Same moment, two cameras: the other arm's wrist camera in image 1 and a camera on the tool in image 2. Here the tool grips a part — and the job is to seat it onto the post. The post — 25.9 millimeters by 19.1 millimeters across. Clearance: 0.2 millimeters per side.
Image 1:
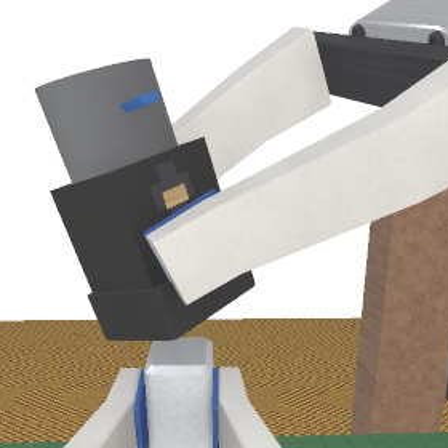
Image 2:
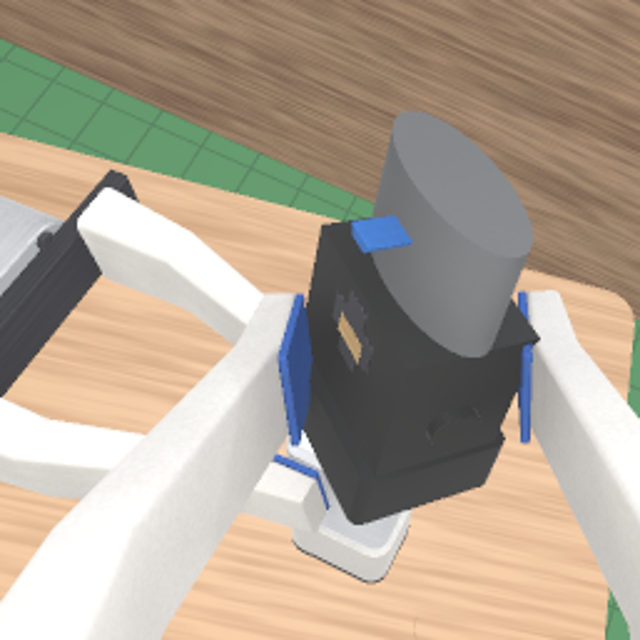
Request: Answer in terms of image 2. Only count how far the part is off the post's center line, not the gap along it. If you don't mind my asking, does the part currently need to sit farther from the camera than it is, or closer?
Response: farther
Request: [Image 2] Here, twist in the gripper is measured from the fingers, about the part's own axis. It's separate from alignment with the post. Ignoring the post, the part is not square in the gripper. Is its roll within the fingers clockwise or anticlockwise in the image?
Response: Anticlockwise
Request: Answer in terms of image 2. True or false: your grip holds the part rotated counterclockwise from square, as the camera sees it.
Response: True
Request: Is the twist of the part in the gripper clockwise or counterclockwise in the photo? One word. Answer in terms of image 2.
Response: counterclockwise
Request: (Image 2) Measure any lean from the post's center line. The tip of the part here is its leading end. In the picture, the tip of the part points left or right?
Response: left
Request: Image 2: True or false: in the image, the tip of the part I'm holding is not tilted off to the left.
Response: False
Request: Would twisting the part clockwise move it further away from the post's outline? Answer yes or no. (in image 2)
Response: Yes
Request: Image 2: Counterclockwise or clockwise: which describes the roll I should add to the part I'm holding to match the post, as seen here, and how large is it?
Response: Counterclockwise, 40°.
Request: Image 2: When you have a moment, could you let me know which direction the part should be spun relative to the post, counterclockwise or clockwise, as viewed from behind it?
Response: Counterclockwise
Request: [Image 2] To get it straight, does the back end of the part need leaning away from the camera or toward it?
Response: Toward the camera
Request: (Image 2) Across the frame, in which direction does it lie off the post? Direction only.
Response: right
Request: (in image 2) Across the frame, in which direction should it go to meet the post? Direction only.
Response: left
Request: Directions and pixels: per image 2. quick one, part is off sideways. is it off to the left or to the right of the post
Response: to the right
